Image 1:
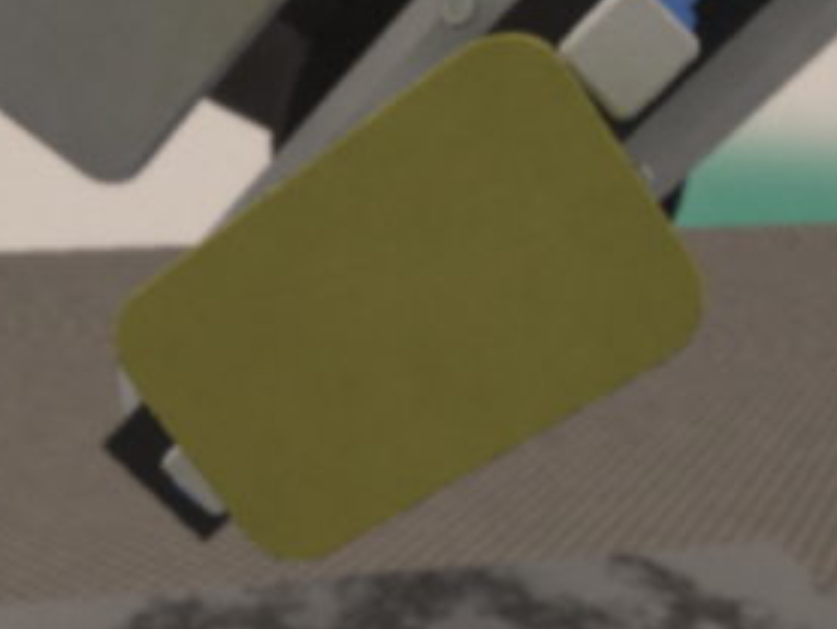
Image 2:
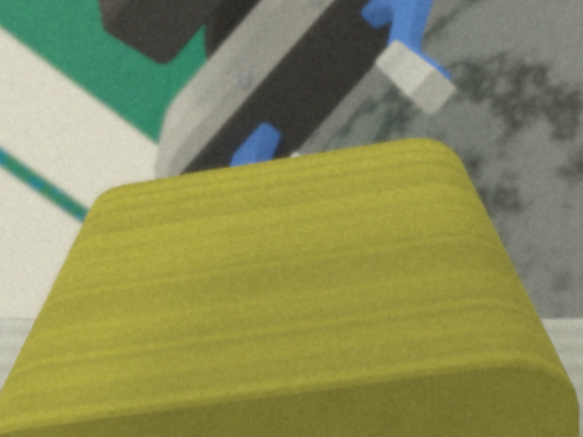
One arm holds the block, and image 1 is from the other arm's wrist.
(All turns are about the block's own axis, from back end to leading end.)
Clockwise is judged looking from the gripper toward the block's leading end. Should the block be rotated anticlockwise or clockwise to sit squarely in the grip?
clockwise
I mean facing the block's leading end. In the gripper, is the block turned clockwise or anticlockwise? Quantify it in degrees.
10.8° clockwise
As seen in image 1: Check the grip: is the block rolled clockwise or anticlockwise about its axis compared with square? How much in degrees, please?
10.8° clockwise
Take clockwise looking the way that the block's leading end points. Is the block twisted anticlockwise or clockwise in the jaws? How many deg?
10.8° anticlockwise
